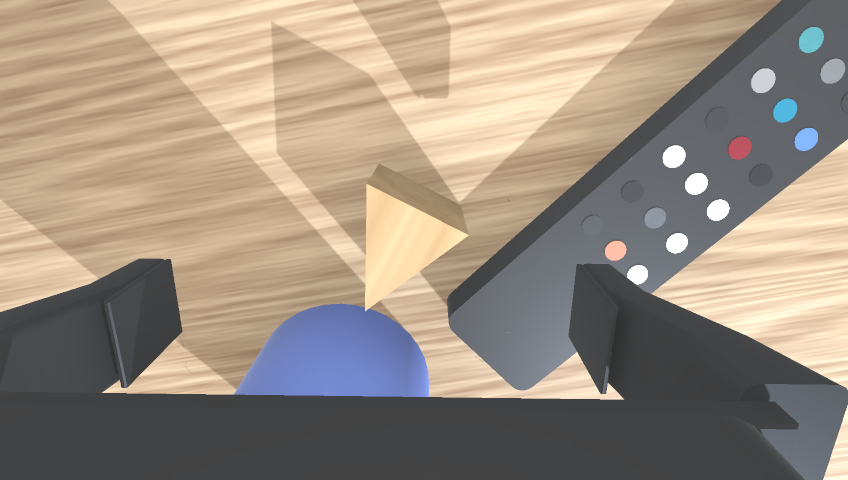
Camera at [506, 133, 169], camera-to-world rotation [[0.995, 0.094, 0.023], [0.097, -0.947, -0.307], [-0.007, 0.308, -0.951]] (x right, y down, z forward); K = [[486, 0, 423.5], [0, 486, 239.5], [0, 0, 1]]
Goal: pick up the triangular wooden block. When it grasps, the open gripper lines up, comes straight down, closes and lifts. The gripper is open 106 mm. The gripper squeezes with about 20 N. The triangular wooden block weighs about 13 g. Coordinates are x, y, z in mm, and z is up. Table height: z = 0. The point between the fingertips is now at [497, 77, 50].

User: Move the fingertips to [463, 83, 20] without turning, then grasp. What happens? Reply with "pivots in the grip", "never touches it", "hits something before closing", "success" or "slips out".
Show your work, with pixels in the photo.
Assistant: Open fingertips: [113, 229] and [442, 233]
Their height above the table: 20 mm
Way in: a finger hits the triangular wooden block at [448, 249].
Answer: hits something before closing

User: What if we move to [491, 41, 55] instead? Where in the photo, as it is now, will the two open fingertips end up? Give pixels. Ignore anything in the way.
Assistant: [155, 417] and [531, 422]

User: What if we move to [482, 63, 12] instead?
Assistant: [187, 283] and [490, 287]

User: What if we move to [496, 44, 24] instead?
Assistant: [215, 351] and [527, 355]
